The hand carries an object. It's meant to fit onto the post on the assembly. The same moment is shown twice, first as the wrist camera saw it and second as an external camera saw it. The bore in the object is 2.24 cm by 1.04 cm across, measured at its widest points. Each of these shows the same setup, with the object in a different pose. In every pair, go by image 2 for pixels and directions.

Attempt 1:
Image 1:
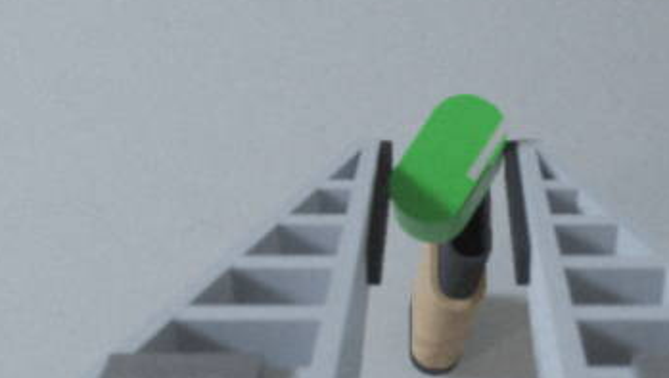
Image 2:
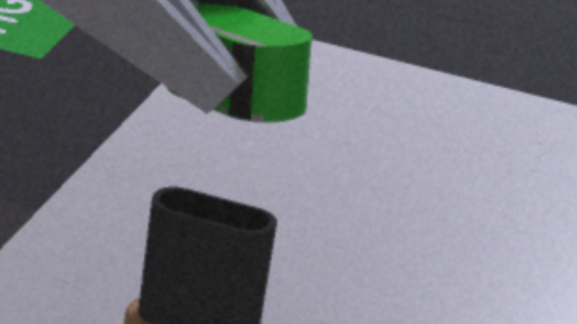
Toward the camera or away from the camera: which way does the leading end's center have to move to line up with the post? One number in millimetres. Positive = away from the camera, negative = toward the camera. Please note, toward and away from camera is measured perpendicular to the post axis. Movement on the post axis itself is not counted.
-6.3
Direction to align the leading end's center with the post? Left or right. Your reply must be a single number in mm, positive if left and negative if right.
0.8
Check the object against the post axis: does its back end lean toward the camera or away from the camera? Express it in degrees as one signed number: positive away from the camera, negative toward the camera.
8
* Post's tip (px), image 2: [214, 209]
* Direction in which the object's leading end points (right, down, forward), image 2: [-0.03, 0.91, 0.42]

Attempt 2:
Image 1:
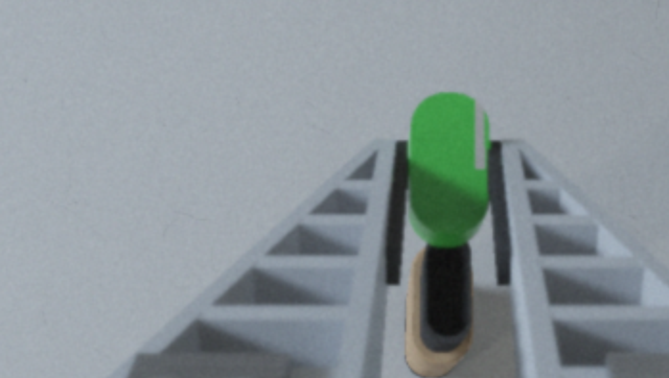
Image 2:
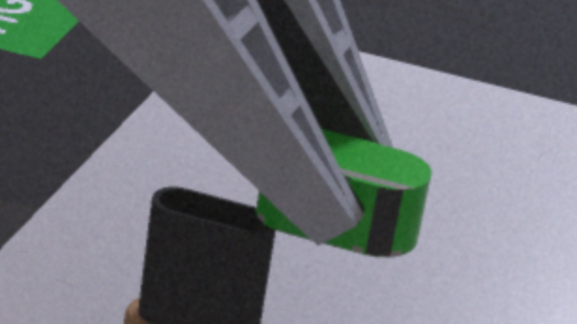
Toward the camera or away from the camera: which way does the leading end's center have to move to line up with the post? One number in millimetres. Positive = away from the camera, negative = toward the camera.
4.0
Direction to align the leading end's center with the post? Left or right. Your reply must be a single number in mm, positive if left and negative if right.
19.9
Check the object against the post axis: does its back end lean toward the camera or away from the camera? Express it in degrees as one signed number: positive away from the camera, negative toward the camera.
0
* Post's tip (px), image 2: [214, 209]
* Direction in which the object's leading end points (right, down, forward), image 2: [-0.10, 0.83, 0.54]

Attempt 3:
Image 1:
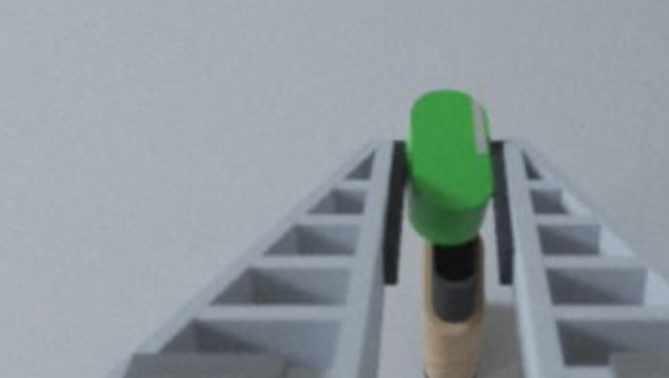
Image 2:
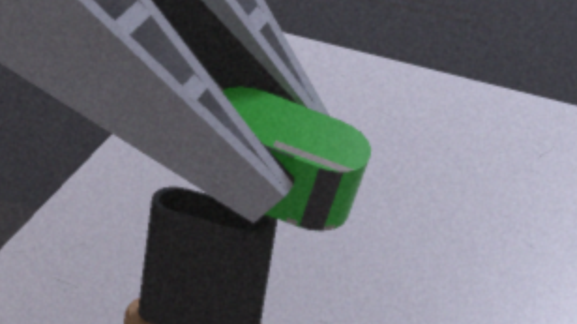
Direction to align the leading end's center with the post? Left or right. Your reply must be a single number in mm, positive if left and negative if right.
8.7
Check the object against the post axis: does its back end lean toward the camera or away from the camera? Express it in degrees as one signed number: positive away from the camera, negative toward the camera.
-9
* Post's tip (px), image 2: [214, 209]
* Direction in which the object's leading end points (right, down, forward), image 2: [-0.21, 0.72, 0.67]

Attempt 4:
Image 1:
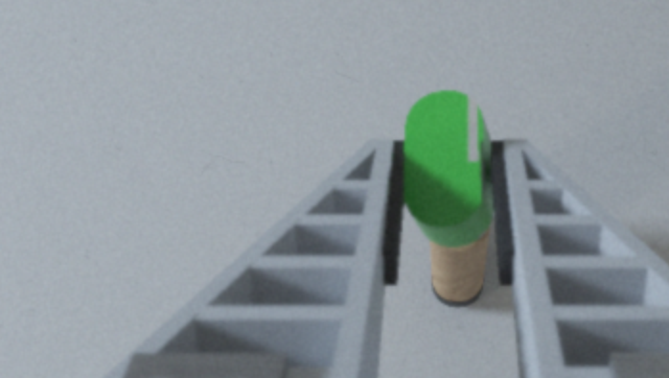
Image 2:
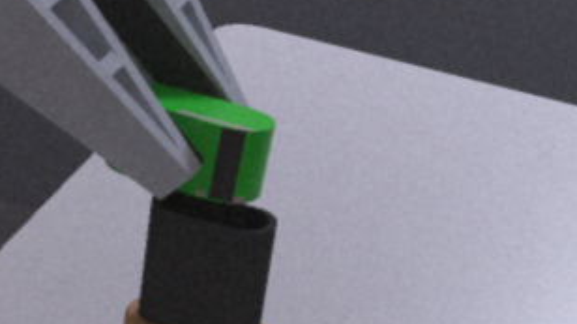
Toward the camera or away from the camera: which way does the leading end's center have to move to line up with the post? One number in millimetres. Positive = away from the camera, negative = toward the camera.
-2.8
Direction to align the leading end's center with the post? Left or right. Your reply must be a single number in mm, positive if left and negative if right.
-5.9
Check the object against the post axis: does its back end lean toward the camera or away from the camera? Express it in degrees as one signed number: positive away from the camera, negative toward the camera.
10
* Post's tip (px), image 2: [214, 209]
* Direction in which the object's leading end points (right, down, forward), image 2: [-0.17, 0.90, 0.40]

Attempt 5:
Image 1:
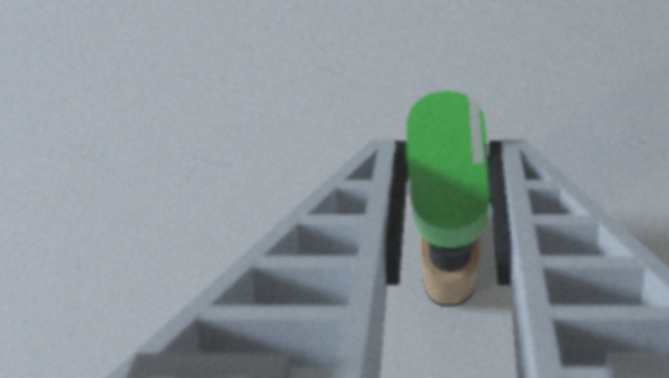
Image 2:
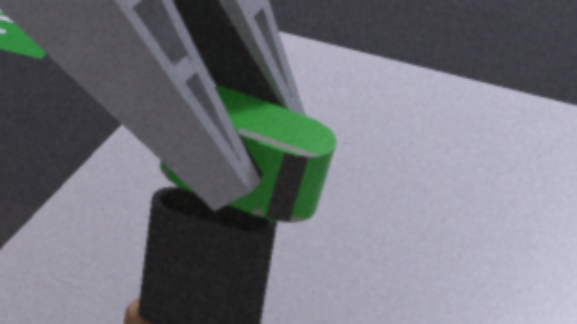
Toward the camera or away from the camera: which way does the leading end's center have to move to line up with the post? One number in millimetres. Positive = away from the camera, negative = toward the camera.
0.7
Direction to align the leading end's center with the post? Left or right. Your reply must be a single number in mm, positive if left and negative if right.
3.3
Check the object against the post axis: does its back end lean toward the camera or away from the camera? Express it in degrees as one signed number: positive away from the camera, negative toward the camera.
-1
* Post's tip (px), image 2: [214, 209]
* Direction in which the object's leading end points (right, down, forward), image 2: [-0.20, 0.80, 0.56]

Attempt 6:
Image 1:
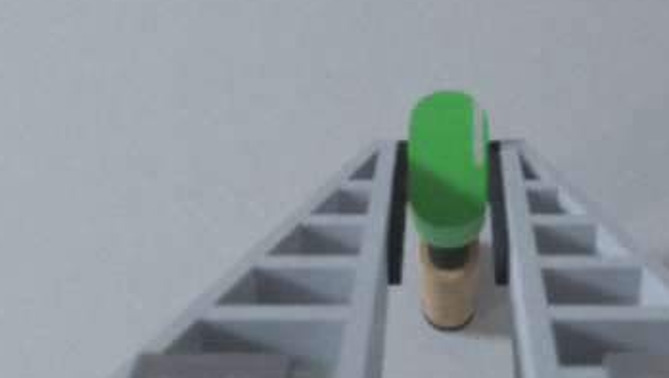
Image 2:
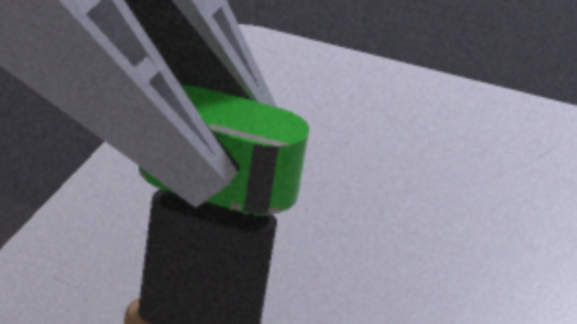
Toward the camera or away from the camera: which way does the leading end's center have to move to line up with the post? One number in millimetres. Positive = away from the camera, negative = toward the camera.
0.0
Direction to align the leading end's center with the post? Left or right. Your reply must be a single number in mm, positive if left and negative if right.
0.0
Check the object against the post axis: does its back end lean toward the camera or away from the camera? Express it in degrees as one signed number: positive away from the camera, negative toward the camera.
0
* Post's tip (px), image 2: [214, 209]
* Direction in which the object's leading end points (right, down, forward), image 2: [-0.10, 0.83, 0.54]
